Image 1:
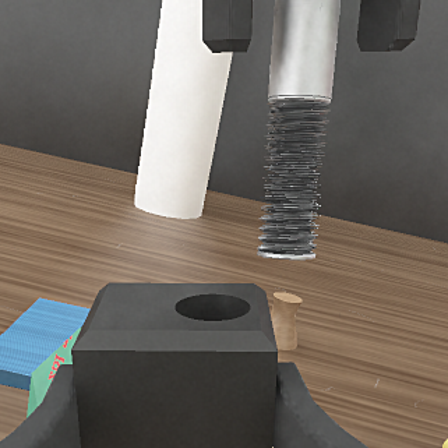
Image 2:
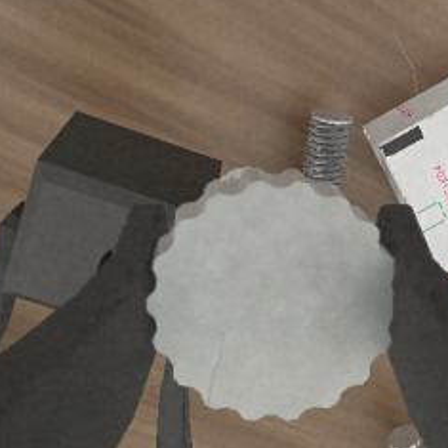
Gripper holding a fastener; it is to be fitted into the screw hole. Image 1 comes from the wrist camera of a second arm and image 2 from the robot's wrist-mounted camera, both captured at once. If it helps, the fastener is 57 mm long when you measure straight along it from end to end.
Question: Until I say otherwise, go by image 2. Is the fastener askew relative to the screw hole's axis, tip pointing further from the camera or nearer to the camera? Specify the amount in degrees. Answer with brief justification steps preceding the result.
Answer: Tip at (246, 199)
50 mm back along its center line: (269, 285)
If it were straight, that would be at (230, 341)
The difference has a component of 60.3 px nearer to the camera
At about 7.29 px/mm, that's 60.3 / 7.29 = 8.3 mm
Its back end leans asin(8.3 / 50) = 10° that way, so its tip points further from the camera
Answer: 10° further

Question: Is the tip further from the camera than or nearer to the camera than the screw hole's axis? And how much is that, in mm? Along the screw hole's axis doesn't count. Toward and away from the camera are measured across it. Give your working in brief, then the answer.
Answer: Image 2: tip at (246, 199), screw hole at (132, 276)
Image 1: tip at (286, 256), screw hole at (212, 306)
Let g be the gap along the axis, d the offset away from image 2's camera, and s the offset to the right in image 2
s ≈ 16.4 mm
In image 2 it looks -19.1 mm out along the axis: 0.45 g + 0.89 d - 0.1 s = -19.1
In image 1 it looks 10.1 mm out along the axis: 0.93 g - 0.35 d + 0.03 s = 10.1
Solving: g = 2.5 mm, d = -20.9 mm
Answer: 20.9 mm nearer

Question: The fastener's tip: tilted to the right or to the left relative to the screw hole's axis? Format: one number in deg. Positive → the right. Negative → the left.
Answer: -3

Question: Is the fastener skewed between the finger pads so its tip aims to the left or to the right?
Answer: left

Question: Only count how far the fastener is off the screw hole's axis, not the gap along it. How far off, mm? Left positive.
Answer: -16.4 mm

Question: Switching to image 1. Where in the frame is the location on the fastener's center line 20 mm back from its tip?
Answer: (295, 150)

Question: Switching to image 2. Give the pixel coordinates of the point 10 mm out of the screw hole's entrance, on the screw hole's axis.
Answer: (123, 301)

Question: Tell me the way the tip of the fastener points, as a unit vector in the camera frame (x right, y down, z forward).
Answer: [-0.10, -0.26, 0.96]

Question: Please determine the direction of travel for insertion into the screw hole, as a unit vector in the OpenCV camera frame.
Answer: [0.00, -0.40, 0.92]

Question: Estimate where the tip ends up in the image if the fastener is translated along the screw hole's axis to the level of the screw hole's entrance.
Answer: (246, 195)

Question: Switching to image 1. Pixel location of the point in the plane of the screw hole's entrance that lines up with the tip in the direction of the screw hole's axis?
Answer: (285, 267)

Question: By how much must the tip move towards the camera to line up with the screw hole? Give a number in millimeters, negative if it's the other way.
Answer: 23.2
